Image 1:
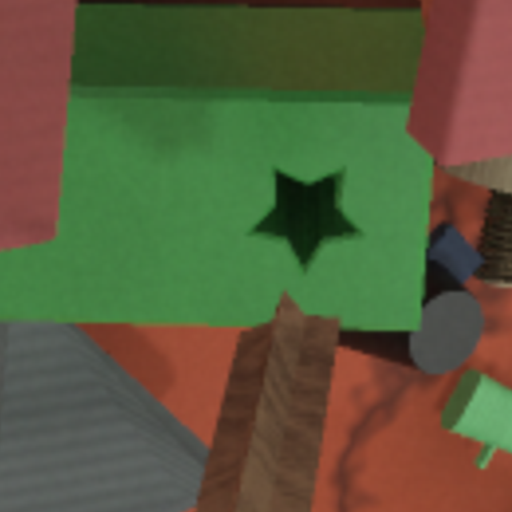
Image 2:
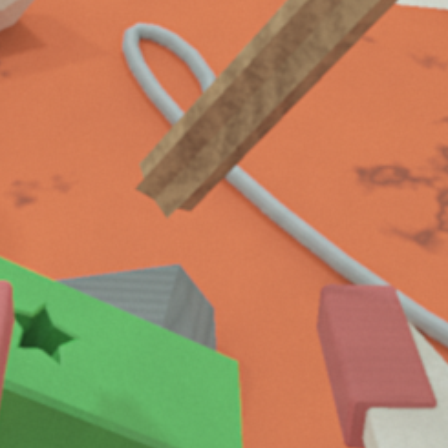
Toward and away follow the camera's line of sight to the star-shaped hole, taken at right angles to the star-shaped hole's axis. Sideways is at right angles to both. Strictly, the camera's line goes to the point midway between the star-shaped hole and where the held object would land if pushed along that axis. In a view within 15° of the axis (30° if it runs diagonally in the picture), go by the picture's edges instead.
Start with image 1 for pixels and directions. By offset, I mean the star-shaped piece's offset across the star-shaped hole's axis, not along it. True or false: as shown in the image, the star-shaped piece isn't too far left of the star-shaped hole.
False

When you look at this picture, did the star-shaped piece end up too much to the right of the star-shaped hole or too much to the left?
left

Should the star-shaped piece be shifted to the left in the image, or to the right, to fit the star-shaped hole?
It should be shifted to the right.

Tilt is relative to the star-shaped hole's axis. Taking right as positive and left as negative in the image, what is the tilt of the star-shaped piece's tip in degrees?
5°

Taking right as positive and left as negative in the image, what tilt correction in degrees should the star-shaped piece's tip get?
-5°

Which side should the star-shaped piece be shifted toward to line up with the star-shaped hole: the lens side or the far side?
the lens side

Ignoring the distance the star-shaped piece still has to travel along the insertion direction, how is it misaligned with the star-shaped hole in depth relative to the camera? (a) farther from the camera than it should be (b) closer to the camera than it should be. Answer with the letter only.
a

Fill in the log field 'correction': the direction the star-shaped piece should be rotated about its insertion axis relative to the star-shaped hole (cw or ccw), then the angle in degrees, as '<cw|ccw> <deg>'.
ccw 24
